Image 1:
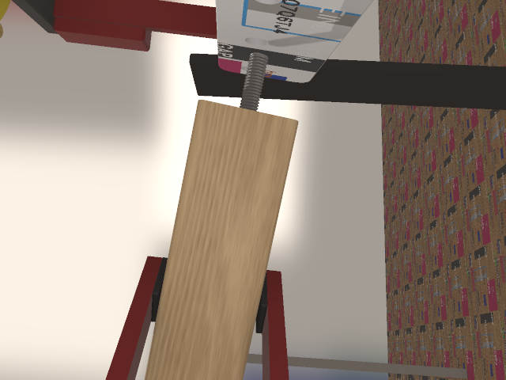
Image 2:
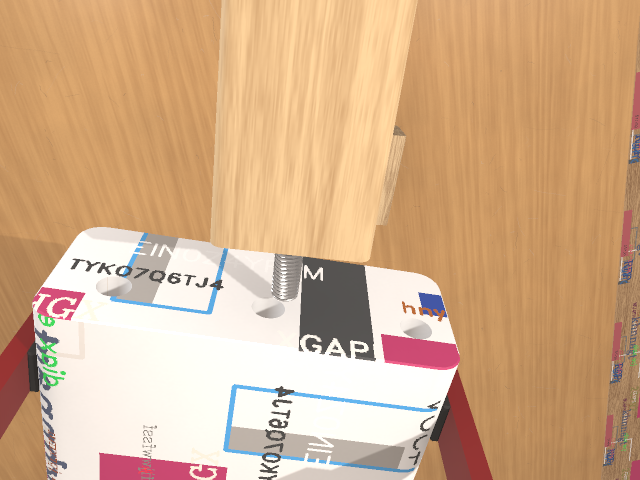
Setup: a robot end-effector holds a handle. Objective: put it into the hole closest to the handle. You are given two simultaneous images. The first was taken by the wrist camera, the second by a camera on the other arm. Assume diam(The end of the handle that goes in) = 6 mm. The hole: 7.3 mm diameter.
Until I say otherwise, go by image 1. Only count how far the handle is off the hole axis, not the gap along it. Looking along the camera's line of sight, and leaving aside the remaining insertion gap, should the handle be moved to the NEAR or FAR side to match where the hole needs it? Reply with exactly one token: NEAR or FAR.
NEAR
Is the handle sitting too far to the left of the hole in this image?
No
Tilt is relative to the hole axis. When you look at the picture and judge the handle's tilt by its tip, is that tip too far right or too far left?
The tip is too far right.
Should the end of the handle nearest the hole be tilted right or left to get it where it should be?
left
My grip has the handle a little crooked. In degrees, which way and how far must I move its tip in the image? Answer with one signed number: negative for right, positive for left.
3°
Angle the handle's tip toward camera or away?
toward
